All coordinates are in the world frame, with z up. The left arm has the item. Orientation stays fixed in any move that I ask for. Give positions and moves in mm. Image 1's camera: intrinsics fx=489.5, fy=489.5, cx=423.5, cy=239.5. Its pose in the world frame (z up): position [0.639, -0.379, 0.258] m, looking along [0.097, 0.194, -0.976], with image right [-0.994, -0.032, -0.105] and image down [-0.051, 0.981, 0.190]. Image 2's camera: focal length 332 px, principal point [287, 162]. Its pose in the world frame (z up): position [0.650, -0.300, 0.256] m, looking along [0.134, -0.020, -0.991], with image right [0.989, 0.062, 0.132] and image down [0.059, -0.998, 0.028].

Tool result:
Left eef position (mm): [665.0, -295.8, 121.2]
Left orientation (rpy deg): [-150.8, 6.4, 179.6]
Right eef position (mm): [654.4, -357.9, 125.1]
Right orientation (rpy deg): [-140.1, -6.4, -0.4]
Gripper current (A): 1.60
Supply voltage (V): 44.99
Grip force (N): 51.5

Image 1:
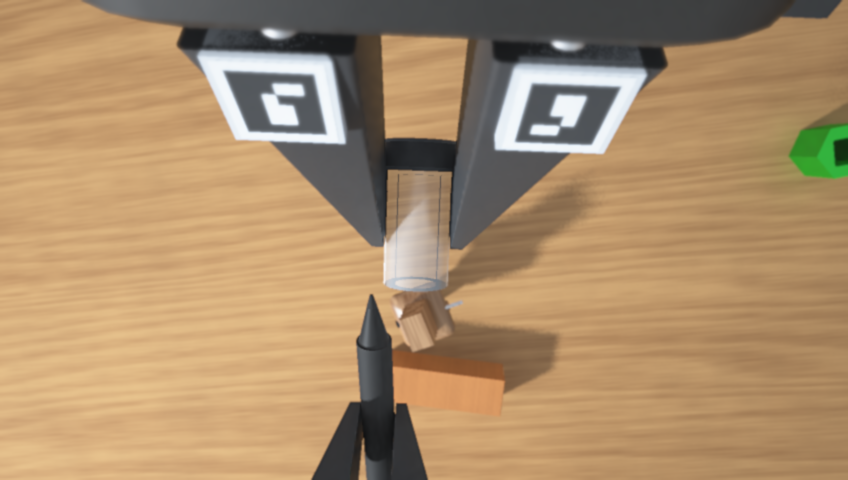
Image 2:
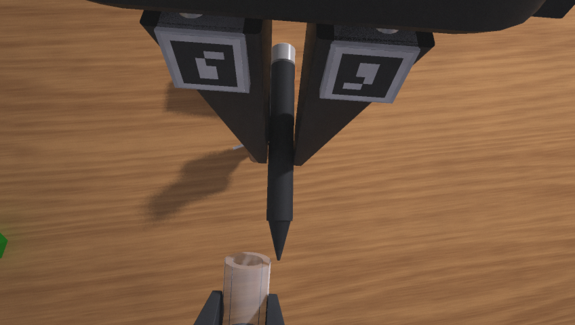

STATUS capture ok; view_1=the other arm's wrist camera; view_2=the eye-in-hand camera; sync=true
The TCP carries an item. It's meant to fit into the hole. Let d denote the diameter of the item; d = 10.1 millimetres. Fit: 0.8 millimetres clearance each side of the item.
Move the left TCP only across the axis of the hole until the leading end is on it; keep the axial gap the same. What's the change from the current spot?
[-11.2, 0.3, -6.1]
